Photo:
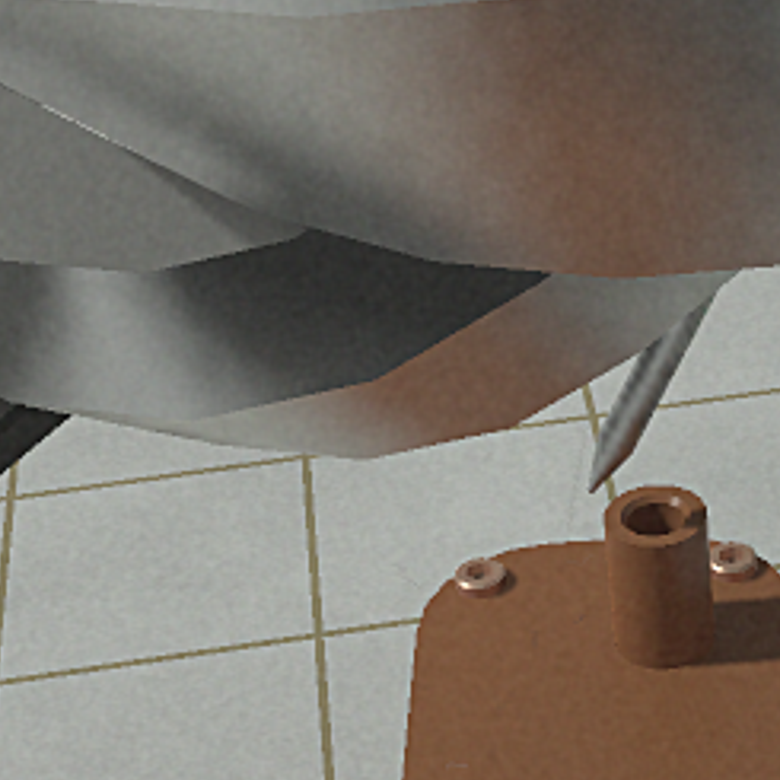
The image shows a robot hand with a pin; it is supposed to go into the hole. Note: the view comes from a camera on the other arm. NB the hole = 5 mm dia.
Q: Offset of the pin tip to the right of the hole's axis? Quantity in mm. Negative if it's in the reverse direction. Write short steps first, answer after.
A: Tip at [590, 492], hole at [655, 515]
Gap along the axis ≈ 4.0 mm
Pushed straight in, it lands at [593, 530]
Its miss has a component of 62.6 px left
Scale that way ≈ 11.84 px/mm
Offset = 62.6 / 11.84 = 5.3 mm
So: -5.3
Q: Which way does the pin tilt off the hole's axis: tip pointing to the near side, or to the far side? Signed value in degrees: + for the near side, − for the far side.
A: +8
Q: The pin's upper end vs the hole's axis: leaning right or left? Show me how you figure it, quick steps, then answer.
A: Tip at [590, 492]
10 mm back along its center line: [641, 392]
If it were straight, that would be at [580, 392]
The difference has a component of 61.2 px right
At about 12.3 px/mm, that's 61.2 / 12.3 = 5.0 mm
Its upper end leans asin(5.0 / 10) = 30° that way, so its tip points left
So: Right
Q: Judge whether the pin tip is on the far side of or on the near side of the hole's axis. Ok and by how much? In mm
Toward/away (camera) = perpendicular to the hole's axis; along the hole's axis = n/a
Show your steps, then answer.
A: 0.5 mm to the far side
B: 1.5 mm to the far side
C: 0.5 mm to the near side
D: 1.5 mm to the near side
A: Tip at [590, 492], hole at [655, 515]
Gap along the axis ≈ 4.0 mm
Pushed straight in, it lands at [593, 530]
Its miss has a component of 10.4 px to the near side
Scale that way ≈ 6.98 px/mm
Offset = 10.4 / 6.98 = 1.5 mm
So: D
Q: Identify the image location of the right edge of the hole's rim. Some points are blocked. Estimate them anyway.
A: [684, 512]
